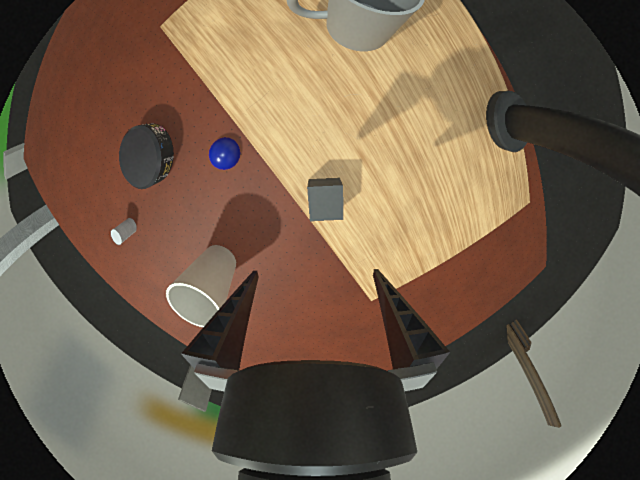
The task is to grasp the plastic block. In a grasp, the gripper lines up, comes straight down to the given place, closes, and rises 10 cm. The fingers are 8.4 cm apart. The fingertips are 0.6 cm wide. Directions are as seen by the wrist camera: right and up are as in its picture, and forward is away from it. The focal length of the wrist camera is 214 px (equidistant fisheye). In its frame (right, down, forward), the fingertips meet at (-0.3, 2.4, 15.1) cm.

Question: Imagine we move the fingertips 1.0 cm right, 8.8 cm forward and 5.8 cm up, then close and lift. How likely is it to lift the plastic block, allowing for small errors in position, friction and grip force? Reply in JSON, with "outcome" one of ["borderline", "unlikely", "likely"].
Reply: {"outcome": "likely"}

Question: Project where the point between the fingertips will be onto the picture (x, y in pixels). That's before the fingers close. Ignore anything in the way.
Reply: (325, 209)

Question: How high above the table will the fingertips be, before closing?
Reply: 2.2 cm
